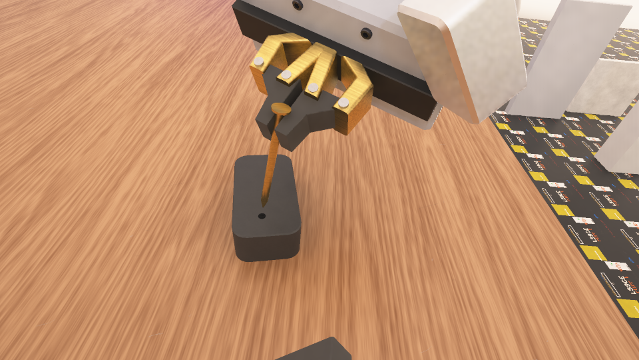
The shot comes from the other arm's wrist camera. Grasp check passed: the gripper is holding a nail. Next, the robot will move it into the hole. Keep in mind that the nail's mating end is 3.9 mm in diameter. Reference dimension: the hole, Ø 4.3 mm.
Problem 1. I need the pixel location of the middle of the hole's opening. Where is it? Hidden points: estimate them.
(261, 216)
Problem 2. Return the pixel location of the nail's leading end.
(263, 207)
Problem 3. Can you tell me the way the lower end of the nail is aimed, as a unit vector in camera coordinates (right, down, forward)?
[-0.23, 0.73, 0.64]
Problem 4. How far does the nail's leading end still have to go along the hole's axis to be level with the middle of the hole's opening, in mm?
7.7 mm
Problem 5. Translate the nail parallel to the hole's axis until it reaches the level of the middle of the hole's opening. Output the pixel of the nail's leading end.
(263, 216)
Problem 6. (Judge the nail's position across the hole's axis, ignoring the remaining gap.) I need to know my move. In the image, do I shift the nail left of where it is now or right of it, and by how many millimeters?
Left of it, 0.9 mm
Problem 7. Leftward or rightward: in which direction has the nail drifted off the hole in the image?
Rightward
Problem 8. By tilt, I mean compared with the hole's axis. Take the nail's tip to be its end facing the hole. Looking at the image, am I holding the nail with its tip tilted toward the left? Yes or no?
Yes
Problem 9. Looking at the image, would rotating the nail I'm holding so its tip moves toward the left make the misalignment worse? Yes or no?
Yes
